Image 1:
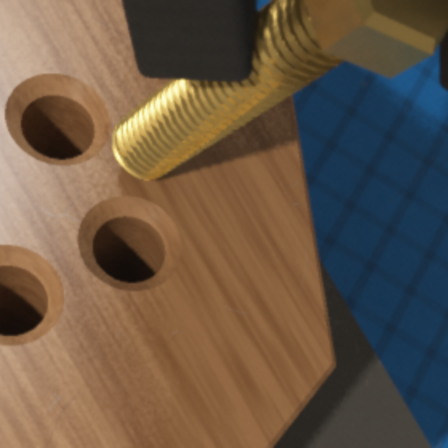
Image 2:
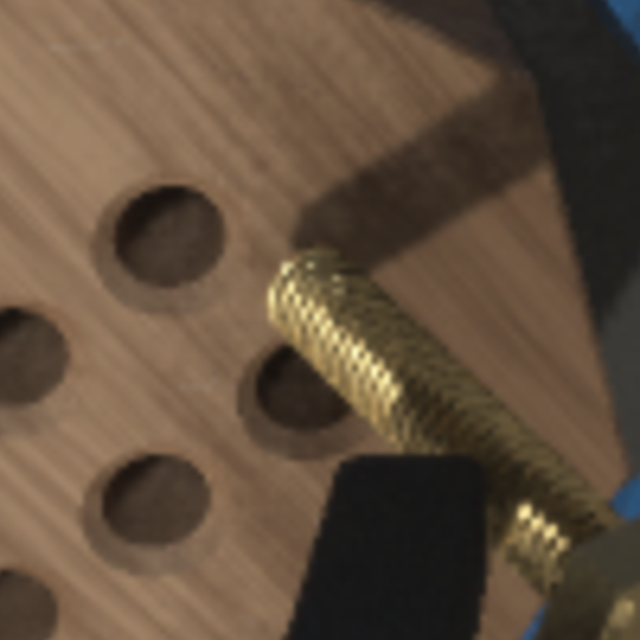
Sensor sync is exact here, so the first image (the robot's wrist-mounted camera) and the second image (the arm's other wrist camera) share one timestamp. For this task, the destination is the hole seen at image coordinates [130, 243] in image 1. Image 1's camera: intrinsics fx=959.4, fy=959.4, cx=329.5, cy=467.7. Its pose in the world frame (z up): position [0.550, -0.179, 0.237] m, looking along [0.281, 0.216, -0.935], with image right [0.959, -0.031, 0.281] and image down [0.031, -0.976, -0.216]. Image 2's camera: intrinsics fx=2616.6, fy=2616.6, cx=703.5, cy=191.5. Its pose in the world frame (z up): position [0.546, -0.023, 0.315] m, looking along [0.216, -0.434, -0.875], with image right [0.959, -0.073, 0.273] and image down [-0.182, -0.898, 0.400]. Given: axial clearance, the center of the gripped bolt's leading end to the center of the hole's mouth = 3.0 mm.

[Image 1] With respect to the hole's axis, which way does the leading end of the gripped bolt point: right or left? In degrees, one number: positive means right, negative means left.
-21
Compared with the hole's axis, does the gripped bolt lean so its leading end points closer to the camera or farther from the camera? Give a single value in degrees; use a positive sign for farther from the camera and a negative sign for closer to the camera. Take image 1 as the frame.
6
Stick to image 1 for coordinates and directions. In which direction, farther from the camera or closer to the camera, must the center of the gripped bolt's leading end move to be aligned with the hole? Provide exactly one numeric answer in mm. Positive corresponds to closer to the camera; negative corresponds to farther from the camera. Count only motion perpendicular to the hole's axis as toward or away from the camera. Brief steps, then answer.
Image 1: leading end at [140, 148], hole at [130, 243]
Image 2: leading end at [309, 289], hole at [312, 394]
Let g be the gap along the axis, d the offset away from image 1's camera, and s the offset to the right in image 1
s ≈ -0.9 mm
In image 1 it looks 11.2 mm out along the axis: 0.44 g + 0.9 d + 0.01 s = 11.2
In image 2 it looks -8.0 mm out along the axis: 0.49 g - 0.84 d + 0.24 s = -8.0
Solving: g = 3.0 mm, d = 11.0 mm
So: 11.0
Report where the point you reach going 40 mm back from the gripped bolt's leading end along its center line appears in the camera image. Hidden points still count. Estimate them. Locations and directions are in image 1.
[339, 8]
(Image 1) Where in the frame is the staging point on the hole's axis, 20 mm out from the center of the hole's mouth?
[147, 156]
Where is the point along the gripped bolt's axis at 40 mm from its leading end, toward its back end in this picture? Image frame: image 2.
[596, 571]
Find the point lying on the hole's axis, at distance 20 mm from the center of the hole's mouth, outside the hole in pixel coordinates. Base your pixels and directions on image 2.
[351, 521]
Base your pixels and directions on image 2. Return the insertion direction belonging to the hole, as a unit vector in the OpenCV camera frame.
[-0.27, -0.40, 0.87]
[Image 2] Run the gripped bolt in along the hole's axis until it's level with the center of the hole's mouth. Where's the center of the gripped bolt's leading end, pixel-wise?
[304, 272]
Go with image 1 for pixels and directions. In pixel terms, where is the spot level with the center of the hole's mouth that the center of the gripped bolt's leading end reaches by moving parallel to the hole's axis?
[138, 161]
